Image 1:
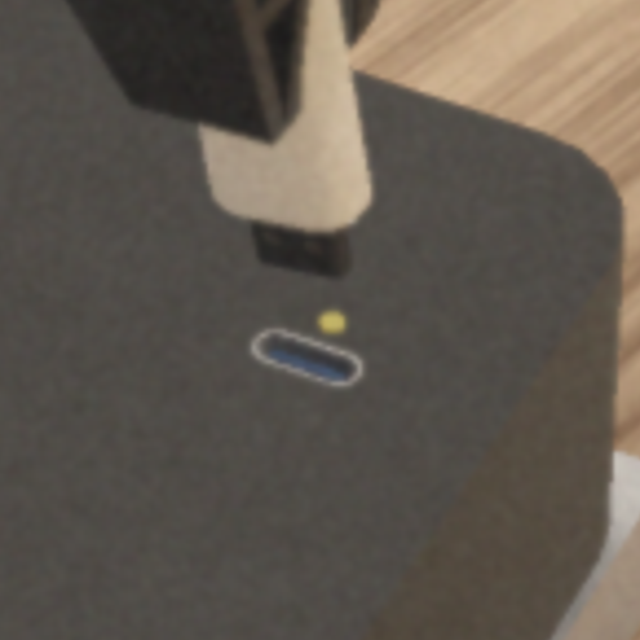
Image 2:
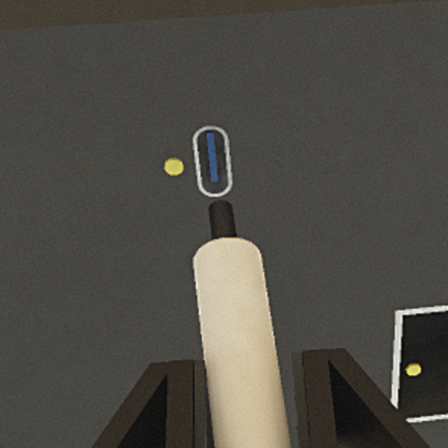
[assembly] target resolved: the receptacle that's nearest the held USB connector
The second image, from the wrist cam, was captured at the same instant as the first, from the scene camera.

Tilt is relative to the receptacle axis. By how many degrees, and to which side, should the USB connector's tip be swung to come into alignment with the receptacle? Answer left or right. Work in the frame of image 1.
7.6 degrees, left
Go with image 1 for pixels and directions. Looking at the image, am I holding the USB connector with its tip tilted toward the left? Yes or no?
No
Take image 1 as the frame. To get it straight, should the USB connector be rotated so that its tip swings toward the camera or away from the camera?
Away from the camera
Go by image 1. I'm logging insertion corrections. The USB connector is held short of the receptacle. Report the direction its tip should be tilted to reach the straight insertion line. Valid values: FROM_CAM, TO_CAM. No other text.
FROM_CAM
